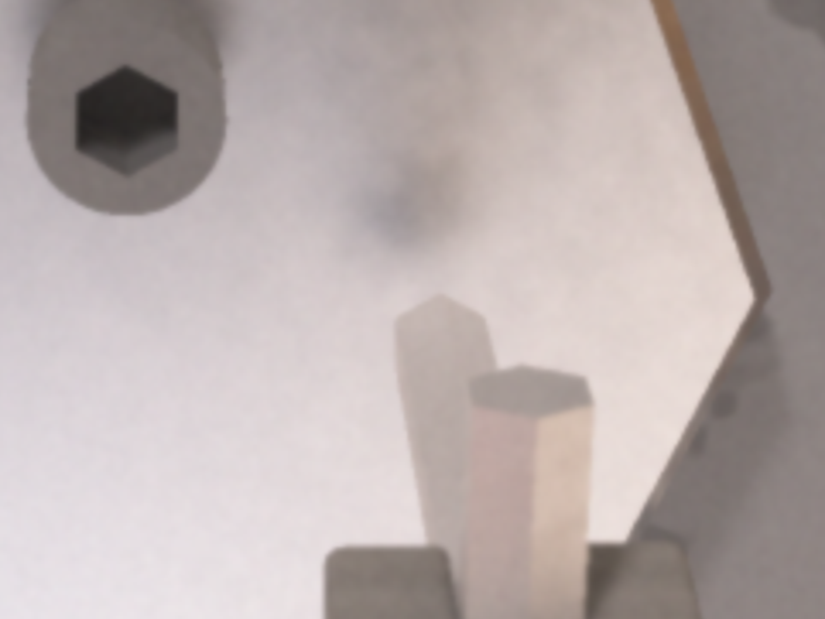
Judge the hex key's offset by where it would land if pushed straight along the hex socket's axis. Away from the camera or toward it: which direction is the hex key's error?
Away from the camera.
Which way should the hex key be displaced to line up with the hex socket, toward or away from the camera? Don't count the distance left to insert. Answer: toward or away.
toward
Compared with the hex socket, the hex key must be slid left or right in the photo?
Left
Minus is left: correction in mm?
-13.4 mm
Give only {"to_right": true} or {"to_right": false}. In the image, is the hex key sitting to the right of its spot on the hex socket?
{"to_right": true}
